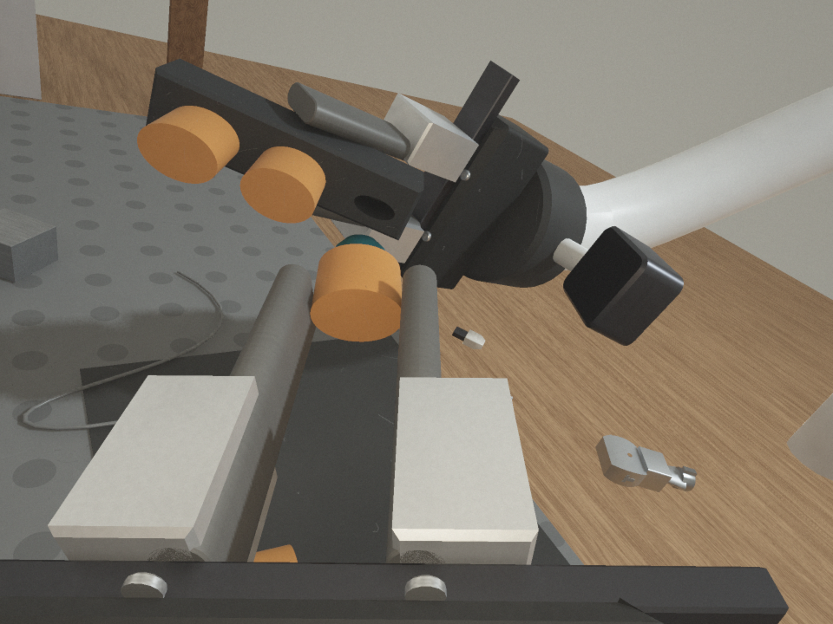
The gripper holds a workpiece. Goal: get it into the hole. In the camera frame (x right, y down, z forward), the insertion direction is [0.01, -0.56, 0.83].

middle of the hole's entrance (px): [374, 208]
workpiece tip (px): [360, 240]
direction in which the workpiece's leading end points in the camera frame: [-0.06, -0.59, 0.80]
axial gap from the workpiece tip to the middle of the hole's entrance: 28.7 mm
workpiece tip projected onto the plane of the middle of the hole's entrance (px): [368, 205]
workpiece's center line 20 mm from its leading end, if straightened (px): [354, 271]

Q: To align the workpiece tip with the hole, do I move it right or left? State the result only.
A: right

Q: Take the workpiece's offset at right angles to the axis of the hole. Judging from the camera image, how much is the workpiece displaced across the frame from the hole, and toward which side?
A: 2.2 mm toward the left

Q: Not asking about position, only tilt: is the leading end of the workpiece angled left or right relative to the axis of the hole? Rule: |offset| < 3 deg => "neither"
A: left

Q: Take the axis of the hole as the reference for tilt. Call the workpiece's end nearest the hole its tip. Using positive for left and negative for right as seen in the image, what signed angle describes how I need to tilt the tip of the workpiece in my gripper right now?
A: -5°

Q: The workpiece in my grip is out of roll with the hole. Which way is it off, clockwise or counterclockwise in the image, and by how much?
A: Counterclockwise, by 17°.

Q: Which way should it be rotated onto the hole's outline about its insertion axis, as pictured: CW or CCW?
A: CW

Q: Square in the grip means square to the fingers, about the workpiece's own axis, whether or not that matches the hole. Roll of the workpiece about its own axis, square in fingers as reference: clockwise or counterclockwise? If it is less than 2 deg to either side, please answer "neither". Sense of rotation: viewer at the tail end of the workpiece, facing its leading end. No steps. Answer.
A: clockwise

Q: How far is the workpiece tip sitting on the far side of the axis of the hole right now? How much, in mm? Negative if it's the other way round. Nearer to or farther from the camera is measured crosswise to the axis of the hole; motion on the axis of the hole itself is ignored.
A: -0.3
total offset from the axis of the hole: 2.2 mm
